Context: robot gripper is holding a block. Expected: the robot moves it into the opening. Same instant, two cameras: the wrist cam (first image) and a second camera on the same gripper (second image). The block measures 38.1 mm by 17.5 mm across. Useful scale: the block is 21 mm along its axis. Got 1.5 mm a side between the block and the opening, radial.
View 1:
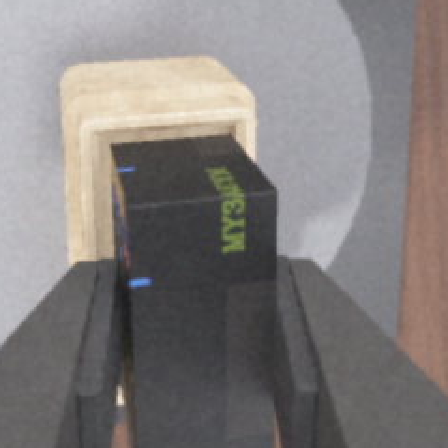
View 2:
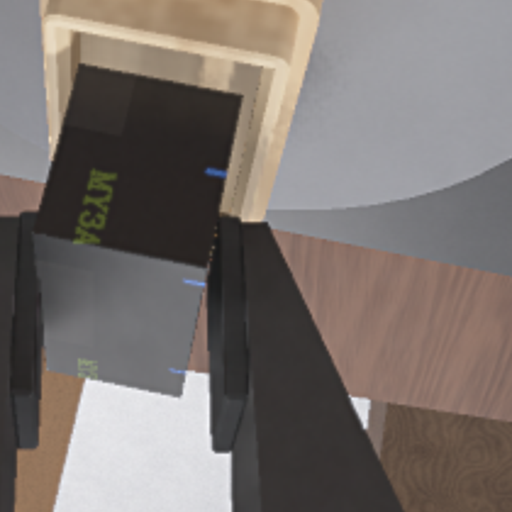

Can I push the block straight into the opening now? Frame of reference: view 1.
Yes. It's lined up and straight, so guide it straight in.
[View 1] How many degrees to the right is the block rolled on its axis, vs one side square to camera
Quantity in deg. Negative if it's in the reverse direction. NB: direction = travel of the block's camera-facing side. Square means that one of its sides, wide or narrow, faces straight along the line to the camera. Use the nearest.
17
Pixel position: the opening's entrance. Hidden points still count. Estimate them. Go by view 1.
(173, 262)
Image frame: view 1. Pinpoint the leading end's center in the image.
(173, 260)
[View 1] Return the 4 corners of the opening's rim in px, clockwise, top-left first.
(98, 138), (238, 126), (238, 370), (110, 392)
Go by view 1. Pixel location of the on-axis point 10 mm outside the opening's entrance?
(186, 299)
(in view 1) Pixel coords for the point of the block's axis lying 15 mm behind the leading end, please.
(196, 320)
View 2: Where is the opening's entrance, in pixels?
(154, 157)
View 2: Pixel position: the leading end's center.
(152, 170)
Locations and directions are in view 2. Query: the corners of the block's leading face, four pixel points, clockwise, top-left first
(79, 62), (243, 94), (210, 256), (82, 230)
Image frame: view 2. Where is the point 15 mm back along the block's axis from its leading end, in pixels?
(126, 282)
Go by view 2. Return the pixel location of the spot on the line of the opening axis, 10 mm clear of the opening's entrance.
(137, 231)
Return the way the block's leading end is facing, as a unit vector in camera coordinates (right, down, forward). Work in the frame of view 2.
[0.21, -0.90, 0.39]
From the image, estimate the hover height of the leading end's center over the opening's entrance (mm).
1.2
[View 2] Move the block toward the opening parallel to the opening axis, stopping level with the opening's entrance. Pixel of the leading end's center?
(154, 162)
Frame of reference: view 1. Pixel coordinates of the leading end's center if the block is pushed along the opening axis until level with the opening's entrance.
(172, 256)
